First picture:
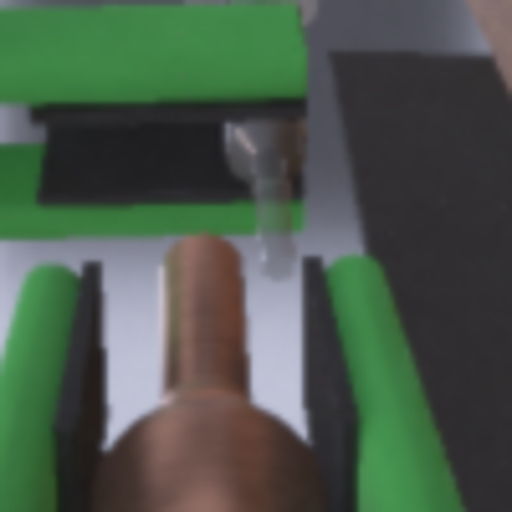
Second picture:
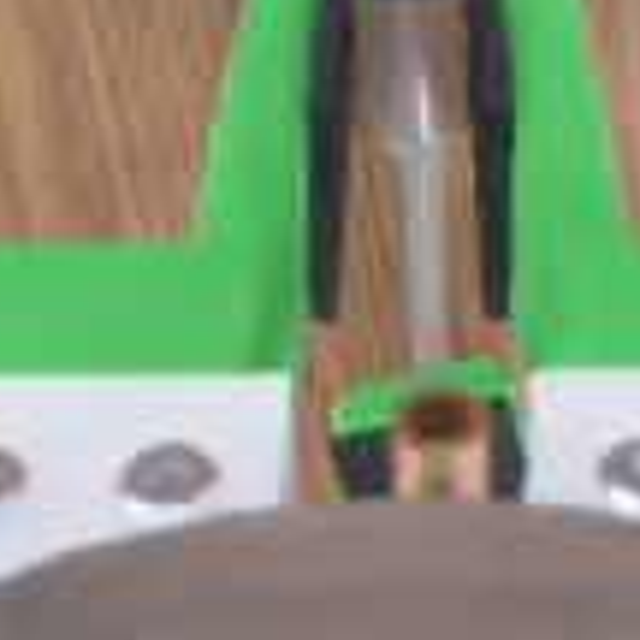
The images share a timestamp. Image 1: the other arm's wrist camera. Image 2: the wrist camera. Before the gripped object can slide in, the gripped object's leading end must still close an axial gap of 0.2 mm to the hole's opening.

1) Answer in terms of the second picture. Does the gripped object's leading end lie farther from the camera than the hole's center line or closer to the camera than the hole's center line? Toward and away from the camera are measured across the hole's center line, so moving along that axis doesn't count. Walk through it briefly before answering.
The second picture: tip at [430, 355], hole at [438, 418]
The first picture: tip at [279, 268], hole at [203, 267]
Let g be the gap along the axis, d the offset away from the second picture's camera, and s the offset to the right in the second picture
s ≈ -0.5 mm
In the second picture it looks 5.3 mm out along the axis: 0.78 g + 0.63 d = 5.3
In the first picture it looks 8.1 mm across the axis (right is positive): 1.0 d + 0.01 s = 8.1
Solving: g = 0.2 mm, d = 8.1 mm
=> Farther
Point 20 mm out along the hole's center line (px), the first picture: [200, 166]
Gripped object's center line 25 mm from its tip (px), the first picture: [267, 149]
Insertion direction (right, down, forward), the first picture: [0.05, 0.50, -0.87]
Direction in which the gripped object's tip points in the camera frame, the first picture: [0.04, 0.48, -0.88]
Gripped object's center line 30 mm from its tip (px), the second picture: [413, 56]
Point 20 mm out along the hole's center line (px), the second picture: [431, 214]
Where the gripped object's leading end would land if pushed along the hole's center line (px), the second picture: [430, 357]
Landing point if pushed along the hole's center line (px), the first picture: [279, 269]
